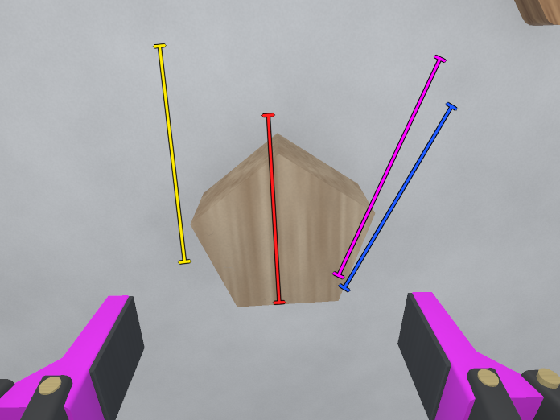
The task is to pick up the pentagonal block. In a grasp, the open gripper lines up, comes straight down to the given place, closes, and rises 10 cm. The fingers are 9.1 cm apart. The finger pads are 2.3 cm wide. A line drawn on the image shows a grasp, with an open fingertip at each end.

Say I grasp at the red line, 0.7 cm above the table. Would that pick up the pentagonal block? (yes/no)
yes
